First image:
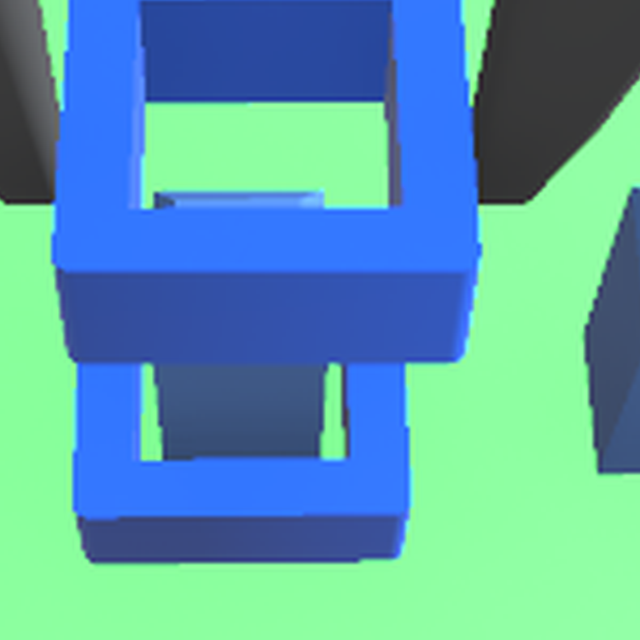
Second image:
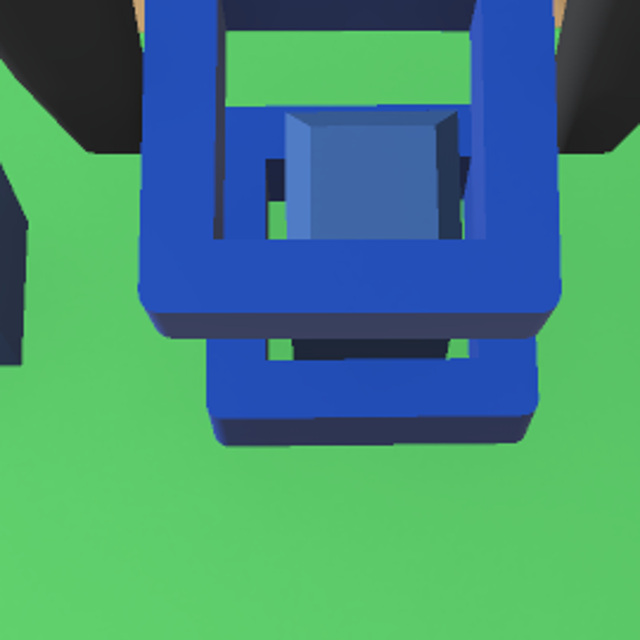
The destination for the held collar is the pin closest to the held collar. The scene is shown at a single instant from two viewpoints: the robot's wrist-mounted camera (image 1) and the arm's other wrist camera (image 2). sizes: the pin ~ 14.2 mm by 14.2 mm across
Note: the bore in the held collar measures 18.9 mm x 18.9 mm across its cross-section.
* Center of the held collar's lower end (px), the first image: [265, 201]
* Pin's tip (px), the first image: [239, 255]
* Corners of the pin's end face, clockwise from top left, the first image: [175, 200], [301, 198], [304, 312], [174, 313]
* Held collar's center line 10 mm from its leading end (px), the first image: [265, 122]
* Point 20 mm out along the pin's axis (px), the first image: [236, 127]
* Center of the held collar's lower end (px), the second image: [348, 149]
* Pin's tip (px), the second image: [373, 185]
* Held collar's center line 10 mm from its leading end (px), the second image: [349, 116]
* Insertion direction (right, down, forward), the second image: [0.00, 0.35, 0.94]
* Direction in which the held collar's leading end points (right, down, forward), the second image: [0.00, 0.25, 0.97]
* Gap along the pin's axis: 0.88 cm
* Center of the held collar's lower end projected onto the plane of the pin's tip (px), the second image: [347, 186]
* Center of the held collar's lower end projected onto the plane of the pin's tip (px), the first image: [265, 254]
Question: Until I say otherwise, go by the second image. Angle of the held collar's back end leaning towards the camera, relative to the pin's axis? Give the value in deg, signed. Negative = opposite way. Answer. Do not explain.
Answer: 6.1
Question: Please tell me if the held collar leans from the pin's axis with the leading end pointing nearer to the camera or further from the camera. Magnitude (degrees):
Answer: Further, 6.1 deg
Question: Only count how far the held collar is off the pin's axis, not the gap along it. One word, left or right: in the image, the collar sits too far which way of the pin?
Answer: left
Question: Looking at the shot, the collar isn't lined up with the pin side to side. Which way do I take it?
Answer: Right
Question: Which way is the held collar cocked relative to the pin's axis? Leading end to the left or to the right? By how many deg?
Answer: Left, 0.3 deg
